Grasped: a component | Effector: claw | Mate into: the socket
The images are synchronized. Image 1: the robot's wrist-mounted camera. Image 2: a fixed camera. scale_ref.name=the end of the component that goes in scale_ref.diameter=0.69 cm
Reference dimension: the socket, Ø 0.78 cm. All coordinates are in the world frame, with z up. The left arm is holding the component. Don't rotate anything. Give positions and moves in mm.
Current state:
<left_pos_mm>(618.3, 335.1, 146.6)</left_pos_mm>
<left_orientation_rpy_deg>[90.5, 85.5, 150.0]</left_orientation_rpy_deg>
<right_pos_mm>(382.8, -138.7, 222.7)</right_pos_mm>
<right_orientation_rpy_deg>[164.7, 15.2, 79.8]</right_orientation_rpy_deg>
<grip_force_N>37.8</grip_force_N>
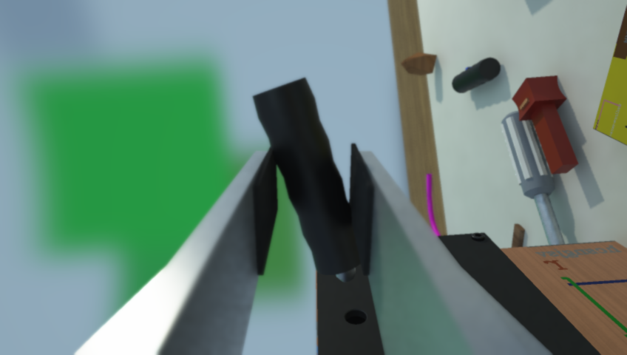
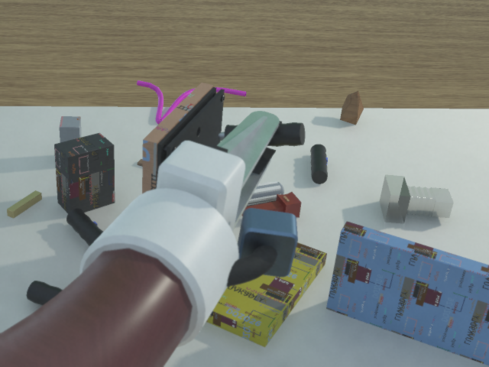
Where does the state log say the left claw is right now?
(618.3, 335.1, 146.6)
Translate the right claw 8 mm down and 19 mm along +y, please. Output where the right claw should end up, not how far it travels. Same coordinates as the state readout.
(382.8, -119.7, 214.7)
